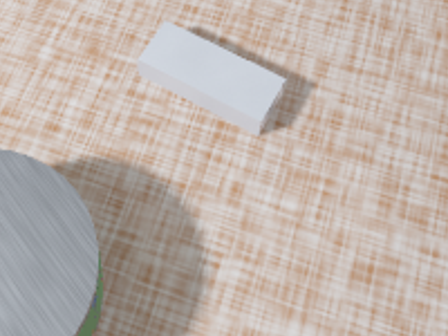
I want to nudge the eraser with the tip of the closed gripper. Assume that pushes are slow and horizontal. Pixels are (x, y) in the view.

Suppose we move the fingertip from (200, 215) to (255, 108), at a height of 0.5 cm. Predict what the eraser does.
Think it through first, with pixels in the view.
In the view, it goes mostly up.
The center of mass is at (210, 76).
The push's line passes right of the center of mass.
Pushing up, right of the center of mass, turns it counterclockwise.
Answer: It slides, and turns counterclockwise by about 30° (seen from above).
